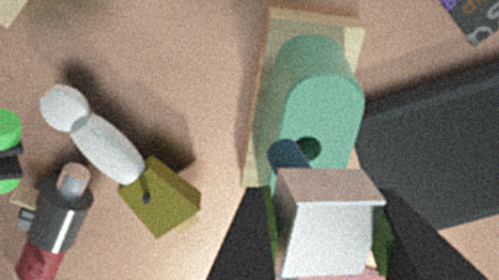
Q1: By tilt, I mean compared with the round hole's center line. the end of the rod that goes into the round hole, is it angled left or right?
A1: left
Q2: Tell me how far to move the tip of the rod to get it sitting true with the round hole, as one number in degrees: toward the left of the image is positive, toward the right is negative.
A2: -10.8°
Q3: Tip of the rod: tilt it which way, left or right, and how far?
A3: 10.8° to the right
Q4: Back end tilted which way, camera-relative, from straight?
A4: Away from the camera.
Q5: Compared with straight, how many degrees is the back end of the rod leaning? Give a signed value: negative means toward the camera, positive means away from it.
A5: +3.4°
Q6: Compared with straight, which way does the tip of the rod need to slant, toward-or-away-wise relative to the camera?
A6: Away from the camera
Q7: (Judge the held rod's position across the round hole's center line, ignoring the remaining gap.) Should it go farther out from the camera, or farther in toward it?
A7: Farther out from the camera, 19.0 mm.
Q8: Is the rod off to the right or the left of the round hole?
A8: It's off to the left.
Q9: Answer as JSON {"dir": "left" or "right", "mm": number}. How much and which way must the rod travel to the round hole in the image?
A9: {"dir": "right", "mm": 6.7}
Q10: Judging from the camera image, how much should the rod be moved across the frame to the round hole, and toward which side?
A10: 6.7 mm toward the right
